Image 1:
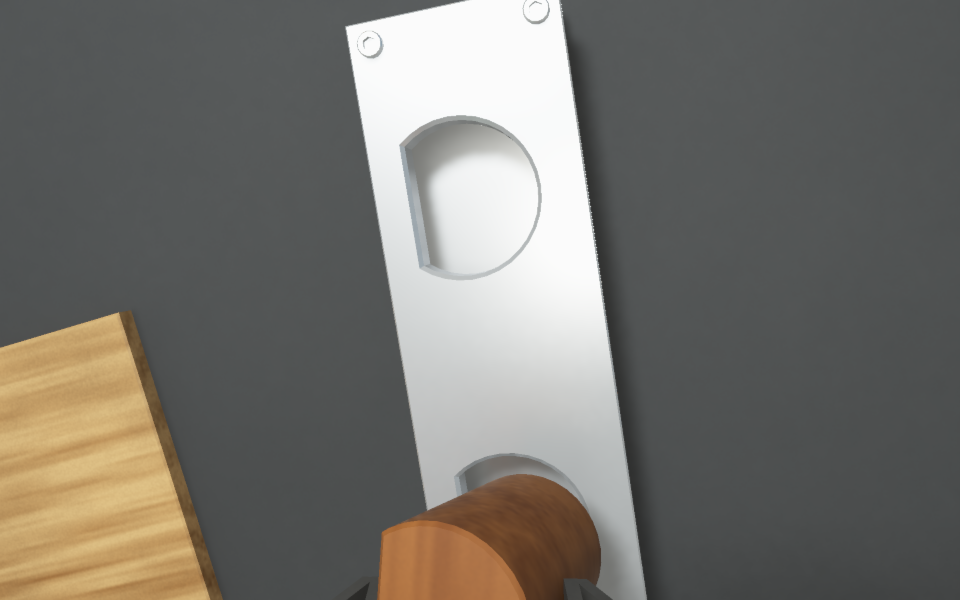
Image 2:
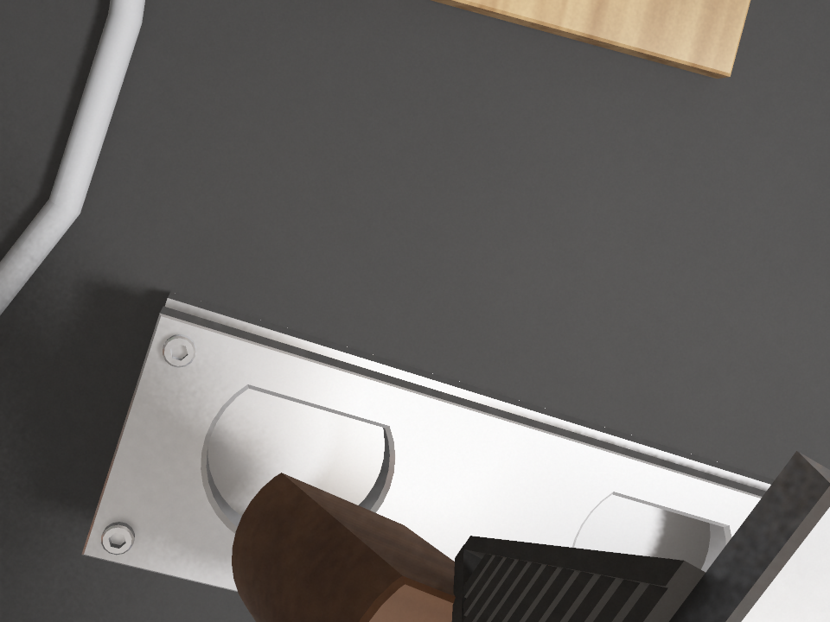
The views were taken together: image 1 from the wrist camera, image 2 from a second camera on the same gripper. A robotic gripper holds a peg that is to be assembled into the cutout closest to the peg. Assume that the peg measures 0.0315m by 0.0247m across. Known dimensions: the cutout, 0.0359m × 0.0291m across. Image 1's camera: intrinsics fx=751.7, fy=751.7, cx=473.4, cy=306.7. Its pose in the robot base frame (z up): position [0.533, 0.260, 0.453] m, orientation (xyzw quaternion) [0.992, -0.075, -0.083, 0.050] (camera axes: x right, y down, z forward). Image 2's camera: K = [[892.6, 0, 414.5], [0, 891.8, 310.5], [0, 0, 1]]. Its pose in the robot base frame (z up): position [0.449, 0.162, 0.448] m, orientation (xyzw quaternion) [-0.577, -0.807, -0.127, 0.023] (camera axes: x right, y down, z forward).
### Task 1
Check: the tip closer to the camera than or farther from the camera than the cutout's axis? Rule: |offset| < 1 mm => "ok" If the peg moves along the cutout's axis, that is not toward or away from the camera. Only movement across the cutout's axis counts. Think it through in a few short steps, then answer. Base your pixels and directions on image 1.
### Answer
Image 1: tip at (526, 549), cutout at (512, 529)
Image 2: tip at (320, 546), cutout at (300, 462)
Let g be the gap along the axis, d the offset away from image 1's camera, and s the offset to the right in image 1
s ≈ 4.1 mm
In image 1 it looks 3.0 mm out along the axis: 0.4 g + 0.92 d - 0.02 s = 3.0
In image 2 it looks 14.7 mm out along the axis: 0.34 g - 0.71 d + 0.62 s = 14.7
Solving: g = 22.4 mm, d = -6.4 mm
=> Closer
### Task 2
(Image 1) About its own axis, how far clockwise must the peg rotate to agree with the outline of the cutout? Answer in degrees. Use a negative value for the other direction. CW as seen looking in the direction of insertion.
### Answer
-10
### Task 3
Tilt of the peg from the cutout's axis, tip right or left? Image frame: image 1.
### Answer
Right
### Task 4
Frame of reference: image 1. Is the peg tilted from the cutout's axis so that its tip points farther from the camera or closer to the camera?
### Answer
Farther
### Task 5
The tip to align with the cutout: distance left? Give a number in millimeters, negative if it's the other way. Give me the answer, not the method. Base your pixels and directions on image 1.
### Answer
4.1
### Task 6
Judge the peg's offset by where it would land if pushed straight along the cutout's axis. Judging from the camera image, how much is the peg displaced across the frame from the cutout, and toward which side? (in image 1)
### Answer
4.1 mm toward the right
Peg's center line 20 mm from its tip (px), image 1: (496, 574)
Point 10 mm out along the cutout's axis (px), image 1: (508, 547)
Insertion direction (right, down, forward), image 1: [0.16, -0.11, 0.98]
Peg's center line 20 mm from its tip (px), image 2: (363, 587)
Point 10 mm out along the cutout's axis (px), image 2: (303, 481)
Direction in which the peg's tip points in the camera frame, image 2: [-0.42, -0.08, 0.90]
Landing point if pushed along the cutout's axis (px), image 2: (311, 497)
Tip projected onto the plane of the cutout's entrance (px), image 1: (535, 509)
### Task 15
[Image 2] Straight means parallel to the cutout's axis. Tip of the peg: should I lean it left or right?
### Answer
Right.
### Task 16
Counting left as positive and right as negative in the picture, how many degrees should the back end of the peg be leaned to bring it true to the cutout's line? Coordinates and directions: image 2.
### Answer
15°
